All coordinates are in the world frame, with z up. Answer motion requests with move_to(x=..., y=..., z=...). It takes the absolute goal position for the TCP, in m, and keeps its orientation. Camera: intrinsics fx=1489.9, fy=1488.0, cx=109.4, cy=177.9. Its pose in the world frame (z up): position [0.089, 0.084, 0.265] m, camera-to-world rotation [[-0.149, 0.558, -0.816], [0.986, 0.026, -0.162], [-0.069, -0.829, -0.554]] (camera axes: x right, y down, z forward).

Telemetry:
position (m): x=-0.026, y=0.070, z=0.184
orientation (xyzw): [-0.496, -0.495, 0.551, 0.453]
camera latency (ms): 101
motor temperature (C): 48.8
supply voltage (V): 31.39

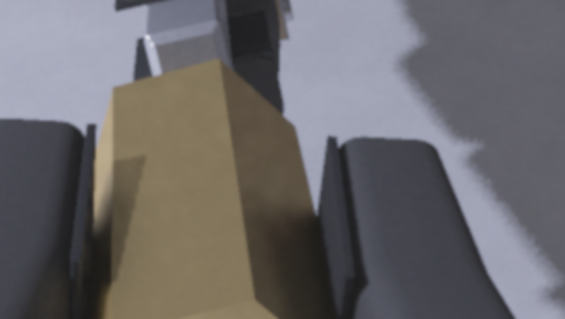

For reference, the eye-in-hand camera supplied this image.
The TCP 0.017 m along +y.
move_to(x=-0.026, y=0.087, z=0.184)
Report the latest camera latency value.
101 ms
